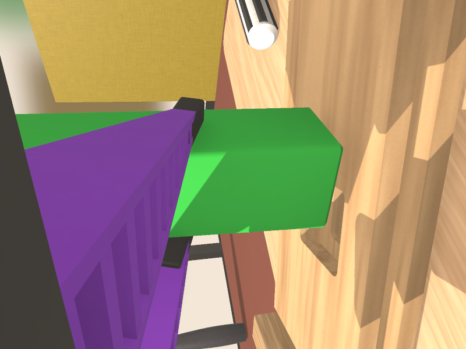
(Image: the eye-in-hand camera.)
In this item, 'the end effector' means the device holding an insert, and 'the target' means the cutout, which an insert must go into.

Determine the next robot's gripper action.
Tilt the insert's rear end 5° toward the viewer, pivoting on its tip. Twist it 16° anticlockwise, as seen from its rear end. Move the insert 18.5 mm toward the bottom of the picture and 15.3 mm away from the viewer. Then push it straight in.

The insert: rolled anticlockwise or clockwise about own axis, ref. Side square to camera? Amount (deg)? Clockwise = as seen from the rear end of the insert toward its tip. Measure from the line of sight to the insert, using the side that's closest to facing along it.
Clockwise, 32°

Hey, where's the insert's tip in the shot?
(318, 165)

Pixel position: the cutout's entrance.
(319, 219)

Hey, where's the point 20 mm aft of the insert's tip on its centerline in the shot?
(258, 167)

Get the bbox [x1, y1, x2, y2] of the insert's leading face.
[301, 110, 343, 224]

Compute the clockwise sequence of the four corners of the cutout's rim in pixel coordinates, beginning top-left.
(304, 167), (345, 193), (336, 279), (299, 238)

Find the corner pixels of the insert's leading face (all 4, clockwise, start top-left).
(311, 110), (343, 148), (326, 224), (301, 177)

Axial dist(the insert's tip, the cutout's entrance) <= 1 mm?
No

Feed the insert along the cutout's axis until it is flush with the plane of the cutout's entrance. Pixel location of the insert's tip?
(335, 164)
